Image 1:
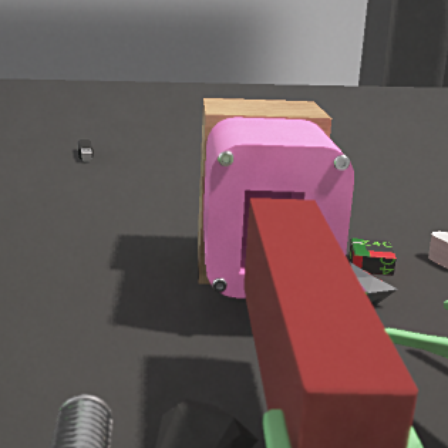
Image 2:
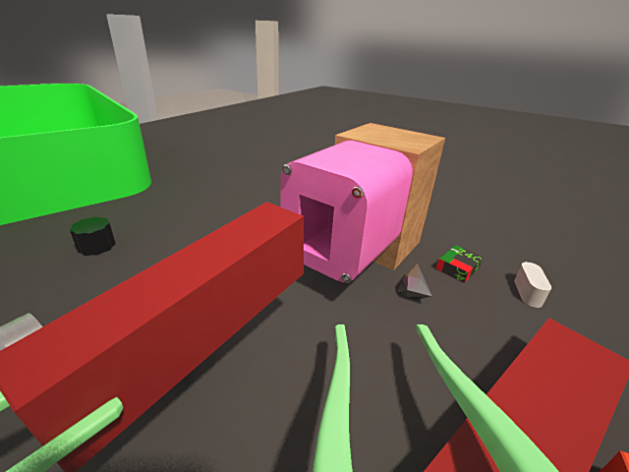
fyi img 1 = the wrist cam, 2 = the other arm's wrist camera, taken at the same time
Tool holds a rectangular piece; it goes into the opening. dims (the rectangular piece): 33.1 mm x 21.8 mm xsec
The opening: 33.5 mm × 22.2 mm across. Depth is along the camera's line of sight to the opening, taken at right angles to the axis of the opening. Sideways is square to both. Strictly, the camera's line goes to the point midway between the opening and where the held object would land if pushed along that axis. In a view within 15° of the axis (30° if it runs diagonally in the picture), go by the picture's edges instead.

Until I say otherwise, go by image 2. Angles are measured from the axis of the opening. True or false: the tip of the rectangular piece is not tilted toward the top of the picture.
False

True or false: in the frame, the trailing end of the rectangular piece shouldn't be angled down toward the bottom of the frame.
True

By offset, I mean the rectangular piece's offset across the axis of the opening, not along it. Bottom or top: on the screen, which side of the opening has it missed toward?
top

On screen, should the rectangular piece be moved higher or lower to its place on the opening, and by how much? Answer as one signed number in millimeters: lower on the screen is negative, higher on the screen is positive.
-3.6 mm

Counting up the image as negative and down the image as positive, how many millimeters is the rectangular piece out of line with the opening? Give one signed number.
-3.6 mm

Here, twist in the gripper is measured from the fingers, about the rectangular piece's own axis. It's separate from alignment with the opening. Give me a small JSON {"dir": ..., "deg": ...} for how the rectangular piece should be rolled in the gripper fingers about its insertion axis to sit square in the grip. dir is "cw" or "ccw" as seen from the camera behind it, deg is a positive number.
{"dir": "ccw", "deg": 2.4}

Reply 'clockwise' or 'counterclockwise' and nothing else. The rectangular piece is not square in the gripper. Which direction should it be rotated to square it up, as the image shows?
counterclockwise

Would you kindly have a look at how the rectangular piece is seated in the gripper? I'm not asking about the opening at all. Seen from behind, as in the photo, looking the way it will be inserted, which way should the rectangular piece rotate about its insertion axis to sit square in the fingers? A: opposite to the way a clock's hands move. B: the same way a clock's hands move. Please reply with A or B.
A

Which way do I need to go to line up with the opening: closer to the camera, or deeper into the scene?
Deeper into the scene.

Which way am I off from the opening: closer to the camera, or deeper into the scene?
Closer to the camera.

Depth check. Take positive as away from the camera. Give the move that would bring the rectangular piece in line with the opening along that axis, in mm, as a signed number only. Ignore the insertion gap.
+2.6
